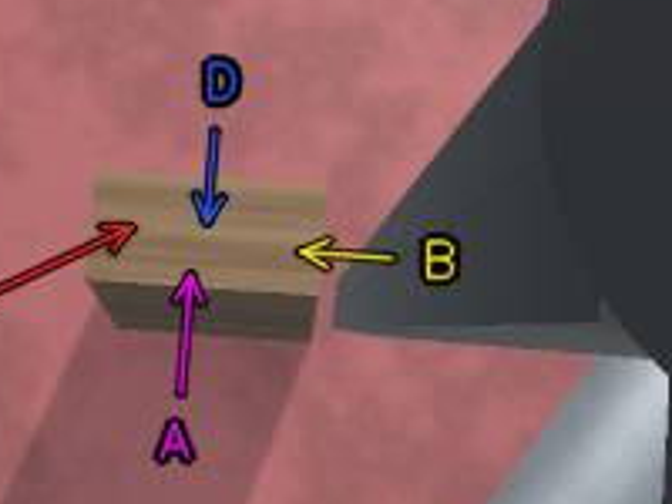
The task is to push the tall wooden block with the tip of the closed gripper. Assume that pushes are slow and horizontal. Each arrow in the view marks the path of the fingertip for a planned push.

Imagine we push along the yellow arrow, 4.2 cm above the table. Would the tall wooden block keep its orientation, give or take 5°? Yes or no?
Yes
